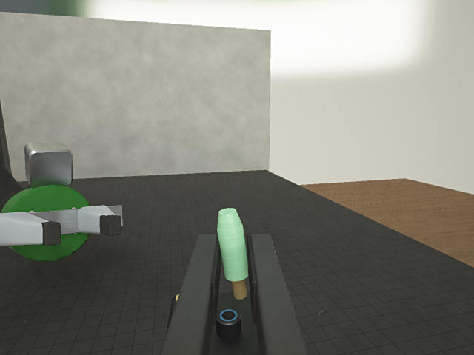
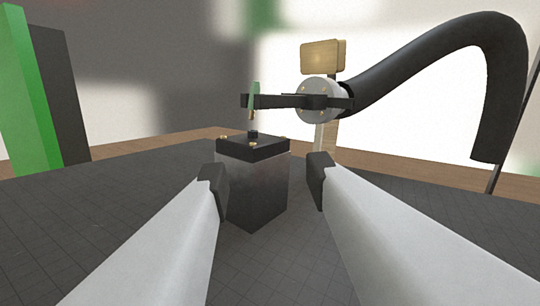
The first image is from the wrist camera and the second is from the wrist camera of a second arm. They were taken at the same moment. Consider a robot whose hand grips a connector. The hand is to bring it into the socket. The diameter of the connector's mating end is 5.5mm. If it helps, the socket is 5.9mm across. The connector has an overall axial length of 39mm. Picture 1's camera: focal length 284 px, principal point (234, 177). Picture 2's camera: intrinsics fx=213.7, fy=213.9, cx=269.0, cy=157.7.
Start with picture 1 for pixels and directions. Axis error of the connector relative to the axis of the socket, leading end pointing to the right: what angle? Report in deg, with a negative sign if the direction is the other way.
8
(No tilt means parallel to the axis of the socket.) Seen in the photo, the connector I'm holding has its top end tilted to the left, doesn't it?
Yes
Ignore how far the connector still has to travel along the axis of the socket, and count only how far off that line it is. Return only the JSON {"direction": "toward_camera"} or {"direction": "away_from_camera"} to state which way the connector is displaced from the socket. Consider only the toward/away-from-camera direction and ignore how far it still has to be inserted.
{"direction": "toward_camera"}
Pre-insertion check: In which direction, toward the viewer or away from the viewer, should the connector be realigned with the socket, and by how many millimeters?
Away from the viewer, 2 mm
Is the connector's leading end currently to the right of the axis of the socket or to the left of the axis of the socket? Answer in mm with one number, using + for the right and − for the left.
5
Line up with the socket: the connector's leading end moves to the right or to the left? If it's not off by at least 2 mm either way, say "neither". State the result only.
left
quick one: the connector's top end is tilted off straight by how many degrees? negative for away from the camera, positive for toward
+3°
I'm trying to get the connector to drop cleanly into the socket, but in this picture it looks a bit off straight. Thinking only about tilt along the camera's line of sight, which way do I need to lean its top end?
Away from the camera
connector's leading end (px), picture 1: (240, 296)
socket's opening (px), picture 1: (228, 315)
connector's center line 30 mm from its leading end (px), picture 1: (230, 231)
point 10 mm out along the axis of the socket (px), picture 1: (228, 294)
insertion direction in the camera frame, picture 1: [0.01, 0.98, 0.19]
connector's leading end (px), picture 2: (251, 119)
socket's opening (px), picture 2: (252, 130)
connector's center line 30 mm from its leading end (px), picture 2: (255, 90)
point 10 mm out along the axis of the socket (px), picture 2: (253, 120)
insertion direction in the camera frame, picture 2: [-0.04, 0.95, 0.30]
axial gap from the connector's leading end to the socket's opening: 10 mm
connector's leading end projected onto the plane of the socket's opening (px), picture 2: (250, 129)
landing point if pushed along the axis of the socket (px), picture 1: (240, 318)
